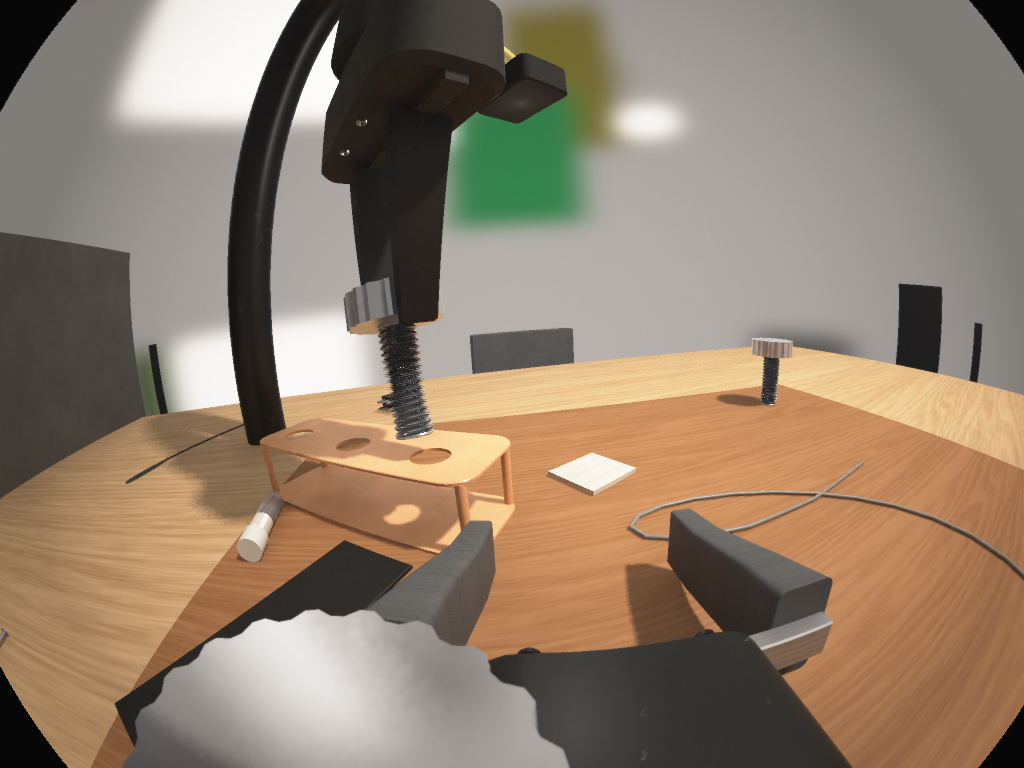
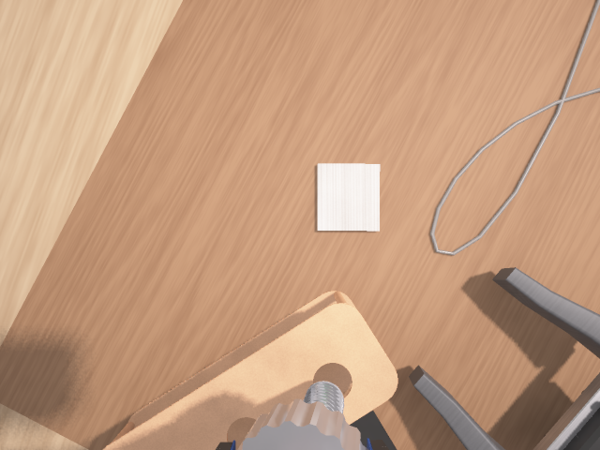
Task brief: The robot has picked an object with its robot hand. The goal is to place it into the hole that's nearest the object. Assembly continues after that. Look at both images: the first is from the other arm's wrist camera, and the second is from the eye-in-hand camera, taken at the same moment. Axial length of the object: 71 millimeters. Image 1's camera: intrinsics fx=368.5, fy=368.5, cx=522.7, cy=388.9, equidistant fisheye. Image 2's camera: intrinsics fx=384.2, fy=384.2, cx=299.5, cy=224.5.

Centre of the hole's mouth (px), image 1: (430, 455)
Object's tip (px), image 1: (415, 435)
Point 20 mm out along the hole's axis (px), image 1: (424, 416)
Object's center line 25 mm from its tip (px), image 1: (405, 384)
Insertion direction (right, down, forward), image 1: [0.05, 0.97, 0.22]
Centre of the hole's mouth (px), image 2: (332, 382)
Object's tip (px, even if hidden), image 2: (325, 399)
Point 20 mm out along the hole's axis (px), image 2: (336, 399)
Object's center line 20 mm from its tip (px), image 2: (319, 419)
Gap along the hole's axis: 10.3 mm
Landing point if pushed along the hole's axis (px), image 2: (323, 390)
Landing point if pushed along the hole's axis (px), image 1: (418, 455)
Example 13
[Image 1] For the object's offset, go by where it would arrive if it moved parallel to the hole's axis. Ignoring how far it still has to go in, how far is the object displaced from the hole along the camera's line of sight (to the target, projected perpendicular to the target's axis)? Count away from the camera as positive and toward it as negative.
+2.8 mm
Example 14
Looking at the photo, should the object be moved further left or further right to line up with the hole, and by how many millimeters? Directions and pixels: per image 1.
Further right, 5.7 mm
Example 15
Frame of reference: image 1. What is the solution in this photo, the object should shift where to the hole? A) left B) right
B
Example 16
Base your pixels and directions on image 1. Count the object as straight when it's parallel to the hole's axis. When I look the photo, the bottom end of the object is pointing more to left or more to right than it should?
right
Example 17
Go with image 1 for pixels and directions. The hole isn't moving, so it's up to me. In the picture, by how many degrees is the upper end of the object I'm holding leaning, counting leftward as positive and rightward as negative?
4°
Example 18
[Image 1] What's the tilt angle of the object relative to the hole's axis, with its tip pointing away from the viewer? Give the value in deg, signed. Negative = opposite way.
-11
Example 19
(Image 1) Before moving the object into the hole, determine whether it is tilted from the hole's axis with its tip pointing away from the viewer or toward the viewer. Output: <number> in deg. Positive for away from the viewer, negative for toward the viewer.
-11
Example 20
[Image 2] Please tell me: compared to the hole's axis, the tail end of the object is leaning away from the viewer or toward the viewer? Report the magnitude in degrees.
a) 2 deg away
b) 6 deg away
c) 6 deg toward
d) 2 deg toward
d
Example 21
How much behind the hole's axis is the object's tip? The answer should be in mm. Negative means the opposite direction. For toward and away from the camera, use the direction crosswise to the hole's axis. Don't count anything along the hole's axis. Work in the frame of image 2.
3.5
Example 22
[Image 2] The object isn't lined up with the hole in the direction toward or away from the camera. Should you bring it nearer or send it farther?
Nearer
